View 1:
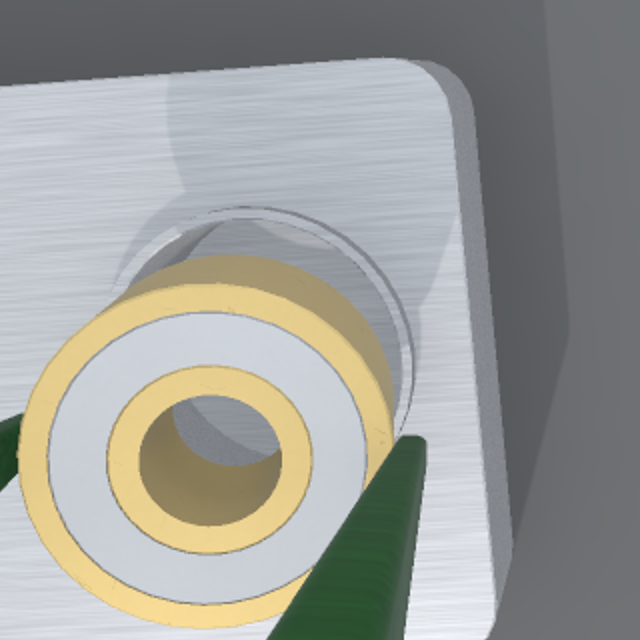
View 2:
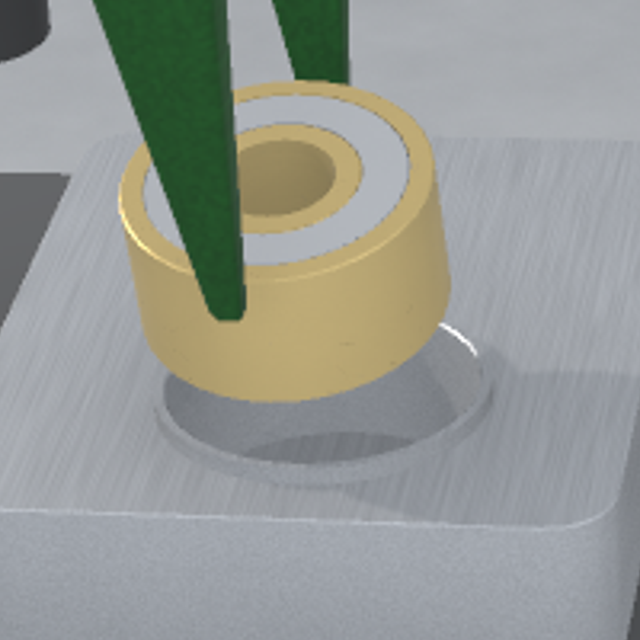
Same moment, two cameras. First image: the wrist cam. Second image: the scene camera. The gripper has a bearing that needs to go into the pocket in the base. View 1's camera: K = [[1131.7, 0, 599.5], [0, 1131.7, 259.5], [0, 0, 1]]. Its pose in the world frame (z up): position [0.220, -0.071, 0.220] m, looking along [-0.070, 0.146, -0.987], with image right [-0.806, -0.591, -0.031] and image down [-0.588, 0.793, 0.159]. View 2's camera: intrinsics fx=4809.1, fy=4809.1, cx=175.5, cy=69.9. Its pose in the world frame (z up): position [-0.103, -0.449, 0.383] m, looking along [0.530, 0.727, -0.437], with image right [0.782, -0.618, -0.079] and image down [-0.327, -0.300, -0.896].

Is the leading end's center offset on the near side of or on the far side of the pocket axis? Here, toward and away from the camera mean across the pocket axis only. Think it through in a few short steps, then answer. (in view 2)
View 2: leading end at (295, 297), pocket at (322, 380)
View 1: leading end at (235, 409), pocket at (254, 366)
Let g be the gap along the axis, d the offset away from view 2's camera, and s the offset to the right in view 2
s ≈ -2.7 mm
In view 2 it looks 11.2 mm out along the axis: 0.87 g + 0.5 d = 11.2
In view 1 it looks 5.3 mm out along the axis: 0.4 g + 0.86 d - 0.33 s = 5.3
Solving: g = 13.5 mm, d = -1.2 mm
Final answer: near side
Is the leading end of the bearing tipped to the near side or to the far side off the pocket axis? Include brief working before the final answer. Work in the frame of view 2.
Leading end at (295, 297)
20 mm back along its center line: (276, 180)
If it were straight, that would be at (285, 163)
The difference has a component of 13.9 px to the near side
At about 3.52 px/mm, that's 13.9 / 3.52 = 3.9 mm
Its rear end leans asin(3.9 / 20) = 11° that way, so its leading end points to the far side
Final answer: far side
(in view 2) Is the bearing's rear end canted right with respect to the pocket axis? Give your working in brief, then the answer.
Leading end at (295, 297)
20 mm back along its center line: (276, 180)
If it were straight, that would be at (285, 163)
The difference has a component of 9.9 px left
At about 7.69 px/mm, that's 9.9 / 7.69 = 1.3 mm
Its rear end leans asin(1.3 / 20) = 4° that way, so its leading end points right
Final answer: no
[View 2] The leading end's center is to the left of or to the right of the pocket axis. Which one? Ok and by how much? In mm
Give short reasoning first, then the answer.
Leading end at (295, 297), pocket at (322, 380)
Gap along the axis ≈ 13.6 mm
Pushed straight in, it lands at (302, 386)
Its miss has a component of 20.5 px left
Scale that way ≈ 7.49 px/mm
Offset = 20.5 / 7.49 = 2.7 mm
Final answer: 2.7 mm left
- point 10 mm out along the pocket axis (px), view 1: (229, 384)
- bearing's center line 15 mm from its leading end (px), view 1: (218, 445)
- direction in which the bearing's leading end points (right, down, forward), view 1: [-0.18, -0.16, 0.97]
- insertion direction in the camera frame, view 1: [0.03, -0.16, 0.99]
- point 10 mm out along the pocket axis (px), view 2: (317, 315)
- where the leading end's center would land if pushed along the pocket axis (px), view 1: (268, 381)
